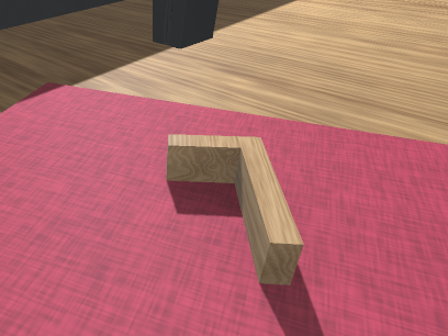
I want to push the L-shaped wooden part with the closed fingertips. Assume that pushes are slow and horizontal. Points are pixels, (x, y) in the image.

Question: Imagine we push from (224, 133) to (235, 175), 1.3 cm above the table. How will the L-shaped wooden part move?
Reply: It slides along with almost no turn.
